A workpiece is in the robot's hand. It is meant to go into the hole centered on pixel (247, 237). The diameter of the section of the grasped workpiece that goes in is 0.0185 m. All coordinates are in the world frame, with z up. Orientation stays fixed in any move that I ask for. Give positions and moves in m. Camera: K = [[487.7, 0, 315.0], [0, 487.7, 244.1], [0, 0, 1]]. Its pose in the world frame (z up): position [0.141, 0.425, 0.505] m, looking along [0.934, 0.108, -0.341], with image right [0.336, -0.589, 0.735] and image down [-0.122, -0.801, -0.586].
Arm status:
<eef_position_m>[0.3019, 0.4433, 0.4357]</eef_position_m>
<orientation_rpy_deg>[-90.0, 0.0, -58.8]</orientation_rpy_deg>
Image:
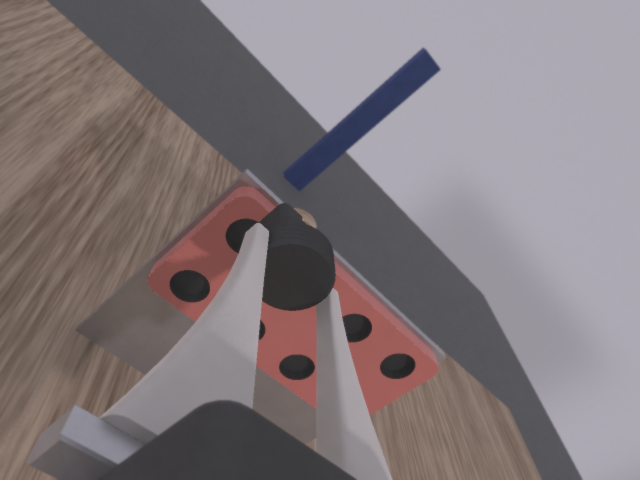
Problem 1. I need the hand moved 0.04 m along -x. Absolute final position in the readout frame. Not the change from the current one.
[0.2619, 0.4433, 0.4357]
